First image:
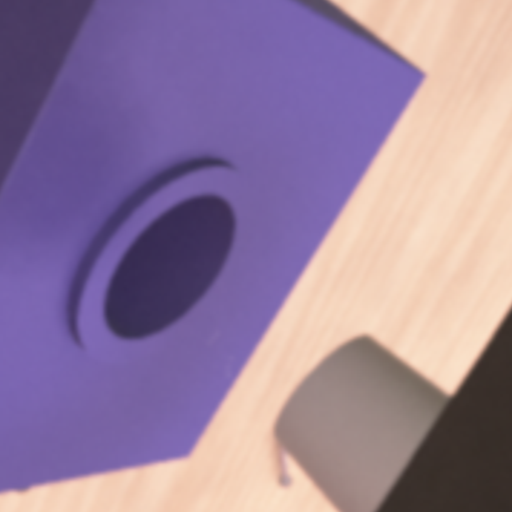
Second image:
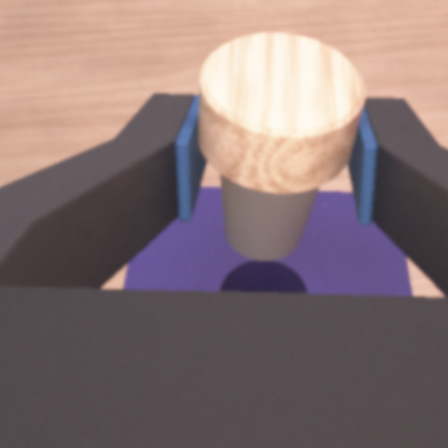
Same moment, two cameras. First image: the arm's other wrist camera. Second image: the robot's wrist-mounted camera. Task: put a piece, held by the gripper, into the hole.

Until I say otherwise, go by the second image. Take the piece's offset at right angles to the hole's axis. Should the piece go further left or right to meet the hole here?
right

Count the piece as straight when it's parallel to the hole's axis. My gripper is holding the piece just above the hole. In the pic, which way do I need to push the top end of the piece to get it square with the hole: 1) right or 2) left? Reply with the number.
2
